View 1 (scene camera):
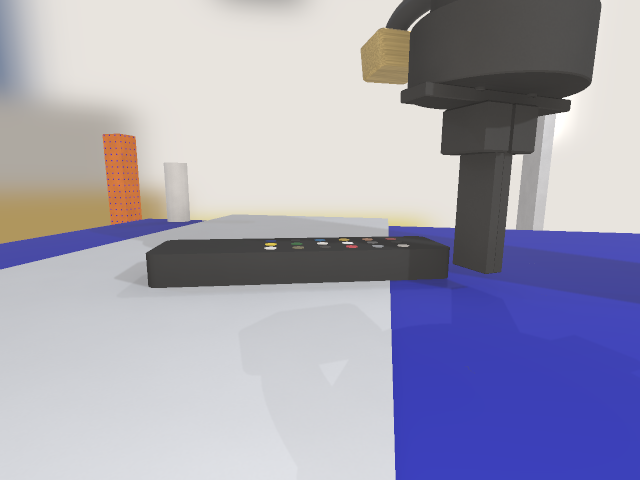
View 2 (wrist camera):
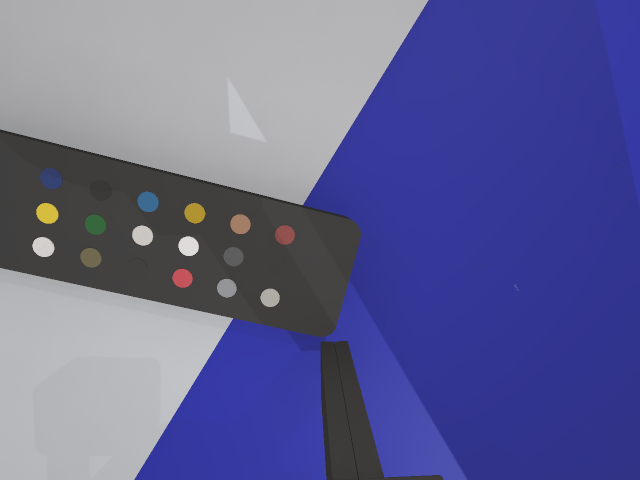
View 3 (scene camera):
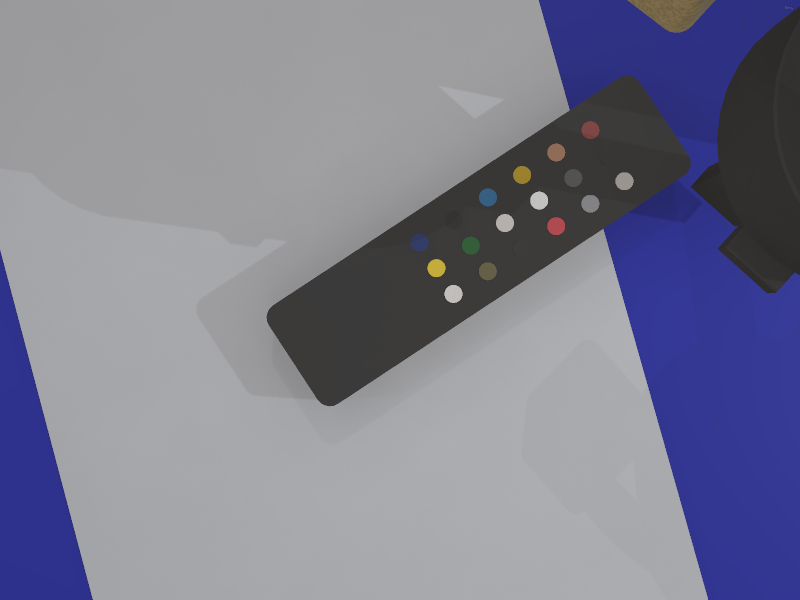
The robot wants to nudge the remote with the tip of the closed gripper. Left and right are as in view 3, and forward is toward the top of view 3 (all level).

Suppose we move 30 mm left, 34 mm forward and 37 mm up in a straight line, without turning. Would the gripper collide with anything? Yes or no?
Yes
